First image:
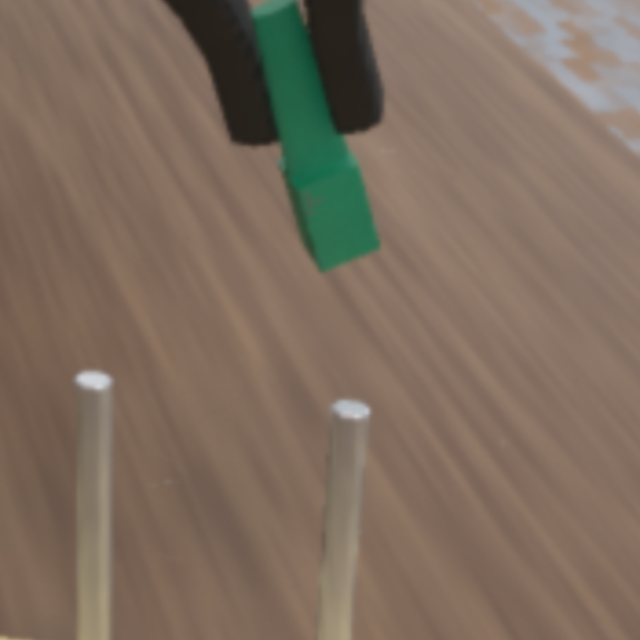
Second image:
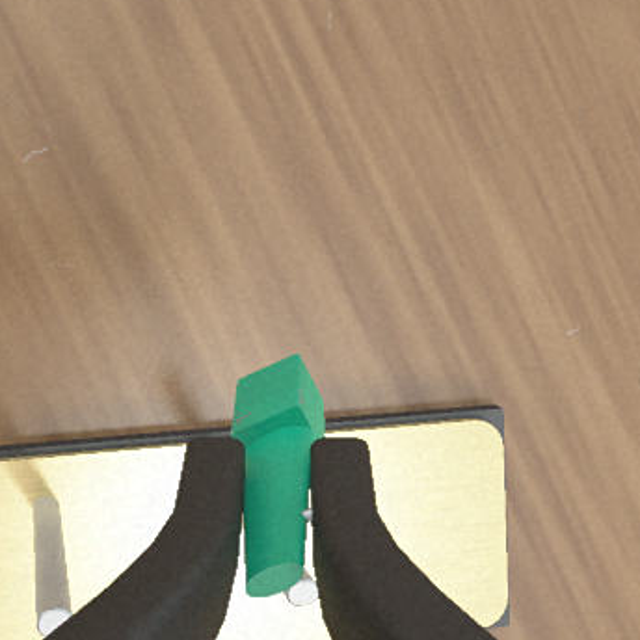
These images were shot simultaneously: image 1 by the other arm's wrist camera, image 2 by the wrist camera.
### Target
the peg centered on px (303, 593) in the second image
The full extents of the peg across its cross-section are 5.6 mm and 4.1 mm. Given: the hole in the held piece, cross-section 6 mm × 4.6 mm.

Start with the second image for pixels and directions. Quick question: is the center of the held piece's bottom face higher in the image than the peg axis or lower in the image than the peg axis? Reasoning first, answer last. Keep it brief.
Leading end at (280, 390), peg at (303, 593)
Gap along the axis ≈ 8.6 mm
Pushed straight on, it lands at (268, 381)
Its miss has a component of 215.1 px up in the image
Scale that way ≈ 6.23 px/mm
Offset = 215.1 / 6.23 = 34.5 mm
=> Higher

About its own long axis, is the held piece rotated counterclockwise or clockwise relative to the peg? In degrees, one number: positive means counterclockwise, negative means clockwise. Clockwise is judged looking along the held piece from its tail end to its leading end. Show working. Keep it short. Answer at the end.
Across its leading end, its midline runs from (249, 404) to (311, 376)
Matched to the peg, that would run from (245, 390) to (315, 390)
So it's rolled about 26° counterclockwise
=> 26

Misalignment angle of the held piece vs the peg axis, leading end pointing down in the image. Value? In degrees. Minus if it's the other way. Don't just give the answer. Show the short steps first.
Leading end at (280, 390)
30 mm back along its center line: (277, 491)
If it were straight, that would be at (333, 433)
The difference has a component of 58.6 px down in the image
At about 7.91 px/mm, that's 58.6 / 7.91 = 7.4 mm
Its tail end leans asin(7.4 / 30) = 14° that way, so its leading end points up in the image
=> -14

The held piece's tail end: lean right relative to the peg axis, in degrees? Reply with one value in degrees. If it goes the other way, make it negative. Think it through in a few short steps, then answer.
Leading end at (280, 390)
30 mm back along its center line: (277, 491)
If it were straight, that would be at (333, 433)
The difference has a component of 53.1 px left
At about 7.66 px/mm, that's 53.1 / 7.66 = 6.9 mm
Its tail end leans asin(6.9 / 30) = 13° that way, so its leading end points right
=> -13

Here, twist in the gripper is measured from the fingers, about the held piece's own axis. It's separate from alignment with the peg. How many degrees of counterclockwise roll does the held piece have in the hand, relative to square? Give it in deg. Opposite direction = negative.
26
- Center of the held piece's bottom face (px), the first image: (341, 246)
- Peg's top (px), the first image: (350, 407)
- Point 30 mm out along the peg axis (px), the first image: (363, 232)
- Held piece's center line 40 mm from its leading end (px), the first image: (287, 53)
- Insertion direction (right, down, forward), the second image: [-0.24, 0.01, 0.97]
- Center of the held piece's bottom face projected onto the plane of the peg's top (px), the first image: (338, 291)
